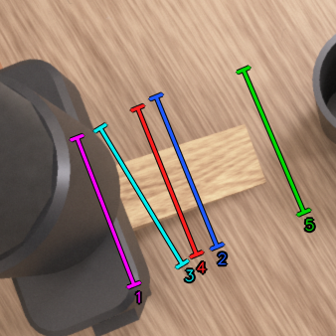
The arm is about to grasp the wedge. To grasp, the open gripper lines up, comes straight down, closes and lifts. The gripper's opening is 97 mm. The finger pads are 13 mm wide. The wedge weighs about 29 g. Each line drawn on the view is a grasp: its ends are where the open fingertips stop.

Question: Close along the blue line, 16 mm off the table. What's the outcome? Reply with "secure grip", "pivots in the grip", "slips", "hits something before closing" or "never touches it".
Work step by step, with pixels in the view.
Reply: Open fingertips: [156, 96] and [217, 246]
Way in: clear.
Between the pads: nothing. They close 3 mm short of it.
Answer: never touches it
